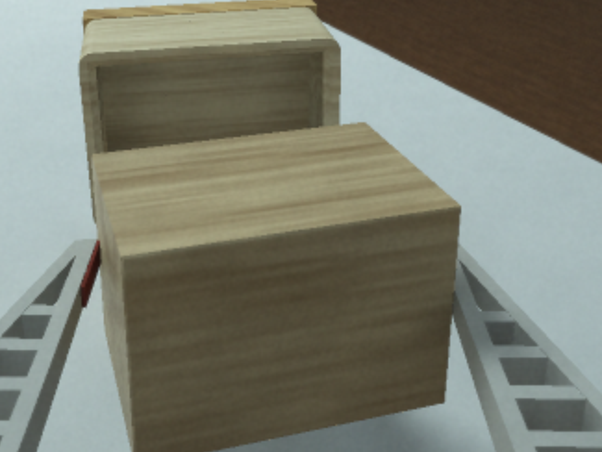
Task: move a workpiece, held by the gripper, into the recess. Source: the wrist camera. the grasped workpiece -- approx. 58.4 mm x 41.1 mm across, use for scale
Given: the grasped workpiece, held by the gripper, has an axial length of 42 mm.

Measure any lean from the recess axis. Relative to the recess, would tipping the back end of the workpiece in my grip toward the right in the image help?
No

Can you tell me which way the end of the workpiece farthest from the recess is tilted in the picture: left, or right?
Right

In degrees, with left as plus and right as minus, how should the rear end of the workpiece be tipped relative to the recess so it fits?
+9°
